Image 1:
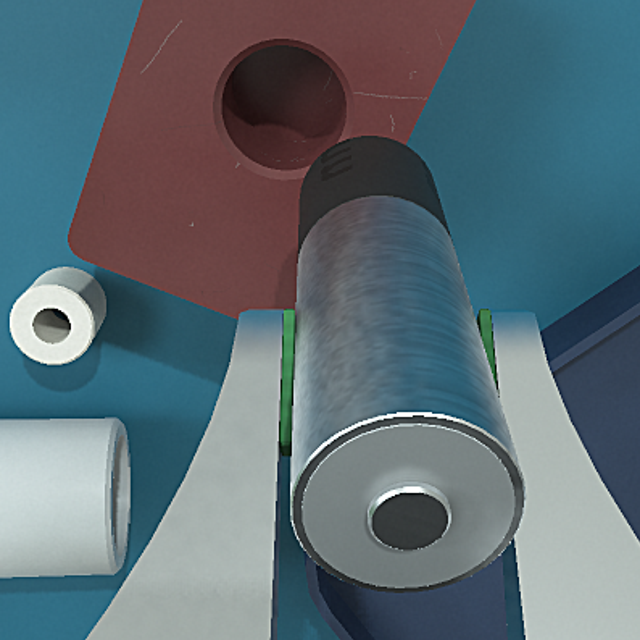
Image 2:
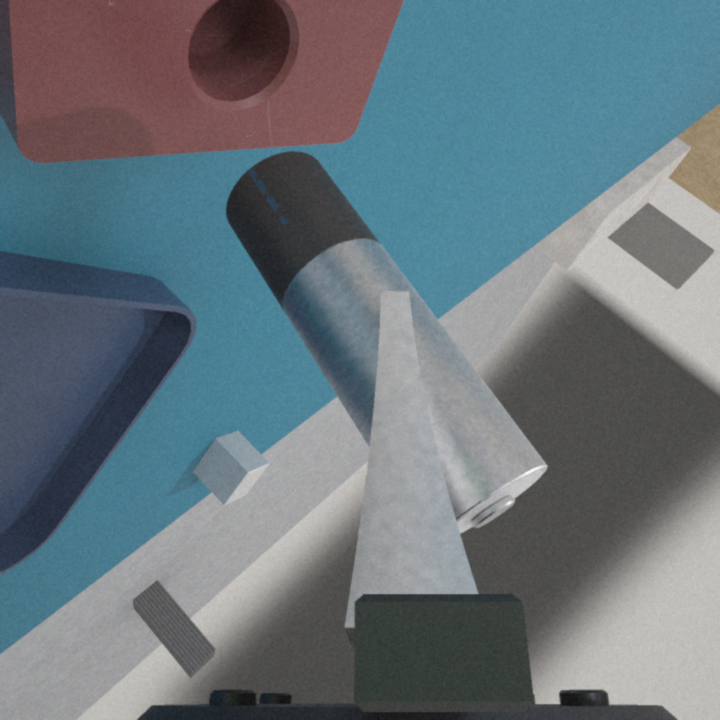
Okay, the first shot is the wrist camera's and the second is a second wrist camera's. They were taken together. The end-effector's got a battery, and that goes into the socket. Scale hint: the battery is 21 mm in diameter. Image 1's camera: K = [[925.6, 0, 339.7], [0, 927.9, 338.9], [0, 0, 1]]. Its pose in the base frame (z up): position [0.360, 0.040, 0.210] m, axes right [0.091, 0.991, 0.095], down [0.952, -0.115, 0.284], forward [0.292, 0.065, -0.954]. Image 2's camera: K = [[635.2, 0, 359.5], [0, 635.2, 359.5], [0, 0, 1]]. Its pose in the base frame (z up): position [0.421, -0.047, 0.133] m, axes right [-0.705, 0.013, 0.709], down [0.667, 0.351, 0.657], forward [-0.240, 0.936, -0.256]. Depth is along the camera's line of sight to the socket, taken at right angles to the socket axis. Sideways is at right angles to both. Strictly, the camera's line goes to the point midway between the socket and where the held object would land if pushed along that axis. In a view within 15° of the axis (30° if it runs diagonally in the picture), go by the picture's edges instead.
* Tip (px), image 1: [368, 201]
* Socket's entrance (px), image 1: [283, 111]
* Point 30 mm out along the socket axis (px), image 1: [272, 169]
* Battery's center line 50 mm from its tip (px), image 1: [391, 384]
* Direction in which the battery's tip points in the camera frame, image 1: [-0.03, -0.52, 0.85]
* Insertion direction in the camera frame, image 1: [0.00, -0.49, 0.87]
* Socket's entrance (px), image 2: [244, 53]
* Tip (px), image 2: [275, 195]
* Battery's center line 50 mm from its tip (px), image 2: [417, 401]
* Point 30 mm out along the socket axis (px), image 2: [326, 148]
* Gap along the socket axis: 22 mm
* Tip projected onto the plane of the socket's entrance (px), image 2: [223, 127]
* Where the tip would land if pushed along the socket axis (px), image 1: [364, 155]
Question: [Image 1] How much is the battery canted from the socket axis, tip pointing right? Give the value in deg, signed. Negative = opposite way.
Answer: -2
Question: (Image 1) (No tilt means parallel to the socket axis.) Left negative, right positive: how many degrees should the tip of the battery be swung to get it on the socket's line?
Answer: 2°
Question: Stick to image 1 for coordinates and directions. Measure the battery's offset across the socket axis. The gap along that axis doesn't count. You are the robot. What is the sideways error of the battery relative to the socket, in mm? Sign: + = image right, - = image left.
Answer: +14 mm
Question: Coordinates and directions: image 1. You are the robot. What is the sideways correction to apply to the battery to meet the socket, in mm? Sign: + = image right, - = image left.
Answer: -14 mm
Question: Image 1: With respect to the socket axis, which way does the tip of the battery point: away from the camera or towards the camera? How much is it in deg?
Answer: Towards, 2°
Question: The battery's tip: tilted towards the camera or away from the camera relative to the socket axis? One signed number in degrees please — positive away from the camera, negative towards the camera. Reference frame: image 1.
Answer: -2
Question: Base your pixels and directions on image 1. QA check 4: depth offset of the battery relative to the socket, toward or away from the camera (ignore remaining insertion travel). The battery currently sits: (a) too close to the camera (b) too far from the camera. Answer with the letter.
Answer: b
